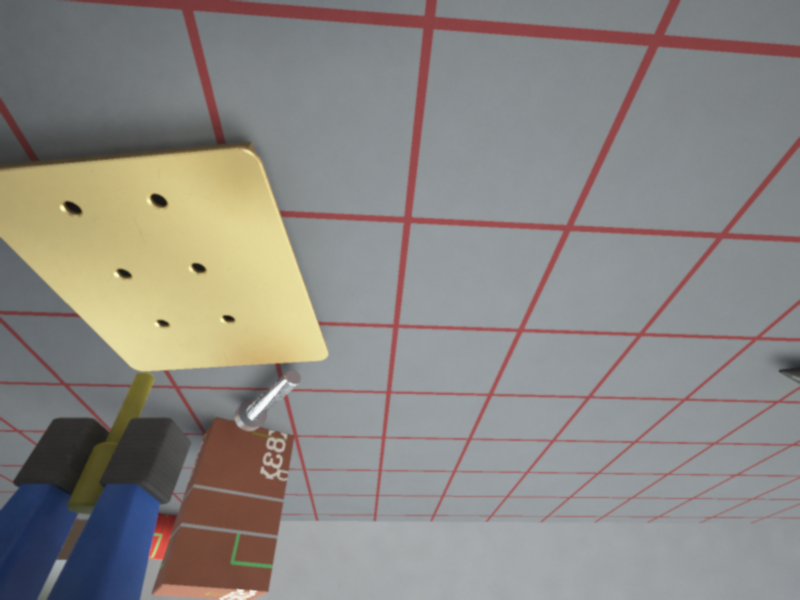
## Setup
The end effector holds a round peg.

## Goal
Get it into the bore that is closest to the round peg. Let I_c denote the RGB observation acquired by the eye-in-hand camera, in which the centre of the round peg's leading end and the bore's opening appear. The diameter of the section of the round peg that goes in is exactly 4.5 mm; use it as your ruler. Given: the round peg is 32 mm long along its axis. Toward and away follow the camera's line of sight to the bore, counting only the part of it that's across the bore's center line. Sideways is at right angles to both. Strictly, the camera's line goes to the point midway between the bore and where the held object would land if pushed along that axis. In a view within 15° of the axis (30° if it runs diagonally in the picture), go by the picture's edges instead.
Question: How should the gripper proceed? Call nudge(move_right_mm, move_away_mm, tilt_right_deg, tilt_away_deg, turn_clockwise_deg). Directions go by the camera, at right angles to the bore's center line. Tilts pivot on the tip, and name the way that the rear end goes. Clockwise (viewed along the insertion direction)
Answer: nudge(-0.1, 0.0, -2, 0, 0)
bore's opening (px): (197, 269)
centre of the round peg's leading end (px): (146, 374)
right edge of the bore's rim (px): (205, 272)
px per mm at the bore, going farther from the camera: 2.0
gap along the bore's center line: 41.0 mm
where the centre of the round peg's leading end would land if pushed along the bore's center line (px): (198, 269)
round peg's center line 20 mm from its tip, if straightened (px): (109, 450)
